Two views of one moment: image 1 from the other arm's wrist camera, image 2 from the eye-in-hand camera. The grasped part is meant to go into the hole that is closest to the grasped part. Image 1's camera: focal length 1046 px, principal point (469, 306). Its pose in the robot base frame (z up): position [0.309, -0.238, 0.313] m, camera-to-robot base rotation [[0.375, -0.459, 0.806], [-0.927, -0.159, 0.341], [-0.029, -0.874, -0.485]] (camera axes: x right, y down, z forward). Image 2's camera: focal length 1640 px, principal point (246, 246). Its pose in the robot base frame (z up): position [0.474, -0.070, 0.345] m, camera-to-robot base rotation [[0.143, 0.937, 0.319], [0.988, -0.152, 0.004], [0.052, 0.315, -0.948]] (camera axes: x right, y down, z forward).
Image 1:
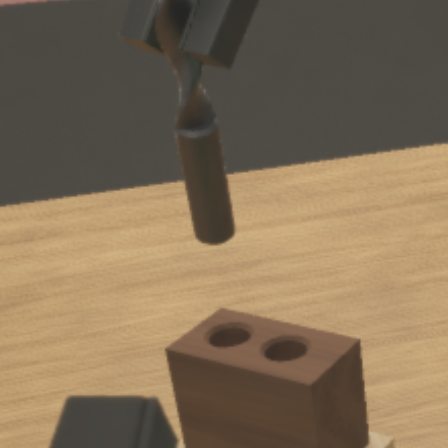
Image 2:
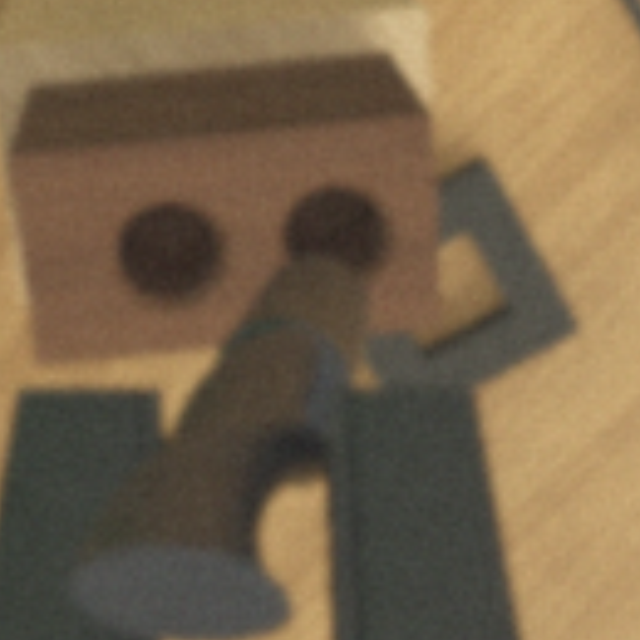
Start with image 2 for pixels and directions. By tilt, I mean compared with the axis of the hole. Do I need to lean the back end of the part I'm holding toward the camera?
No.
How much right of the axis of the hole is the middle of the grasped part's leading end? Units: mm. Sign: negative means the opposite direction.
-4.3
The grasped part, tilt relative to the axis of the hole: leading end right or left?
Right
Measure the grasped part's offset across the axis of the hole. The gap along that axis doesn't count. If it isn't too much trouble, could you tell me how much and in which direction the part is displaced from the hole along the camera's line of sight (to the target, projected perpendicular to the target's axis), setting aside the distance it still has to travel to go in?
6.0 mm toward the camera
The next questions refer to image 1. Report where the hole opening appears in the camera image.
(229, 334)
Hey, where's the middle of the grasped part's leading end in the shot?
(215, 234)
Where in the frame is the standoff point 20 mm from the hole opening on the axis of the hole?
(219, 278)
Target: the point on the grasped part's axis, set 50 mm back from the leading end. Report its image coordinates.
(189, 84)
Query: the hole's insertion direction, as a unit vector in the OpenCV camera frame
[0.03, 0.87, 0.48]
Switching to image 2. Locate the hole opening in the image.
(334, 237)
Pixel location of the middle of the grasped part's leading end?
(316, 309)
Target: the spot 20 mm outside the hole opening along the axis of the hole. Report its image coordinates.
(352, 291)
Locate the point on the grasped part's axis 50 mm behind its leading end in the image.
(261, 426)
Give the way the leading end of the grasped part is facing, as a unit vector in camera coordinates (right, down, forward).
[0.12, -0.13, 0.98]
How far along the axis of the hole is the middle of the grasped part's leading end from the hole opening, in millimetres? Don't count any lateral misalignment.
37.6 mm
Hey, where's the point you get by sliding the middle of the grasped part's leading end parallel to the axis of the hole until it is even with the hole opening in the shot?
(288, 204)
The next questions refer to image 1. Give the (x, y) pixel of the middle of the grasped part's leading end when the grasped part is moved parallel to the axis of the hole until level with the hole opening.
(233, 345)
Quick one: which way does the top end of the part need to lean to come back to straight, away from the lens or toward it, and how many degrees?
Away from the lens, 15°
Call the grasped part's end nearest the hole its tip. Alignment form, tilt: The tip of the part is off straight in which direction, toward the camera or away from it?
The tip is off straight by 15° away from the camera.
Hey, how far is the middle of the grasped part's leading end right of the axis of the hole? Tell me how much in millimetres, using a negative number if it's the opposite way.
0.8
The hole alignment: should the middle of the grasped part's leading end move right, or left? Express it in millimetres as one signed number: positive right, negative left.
-0.8
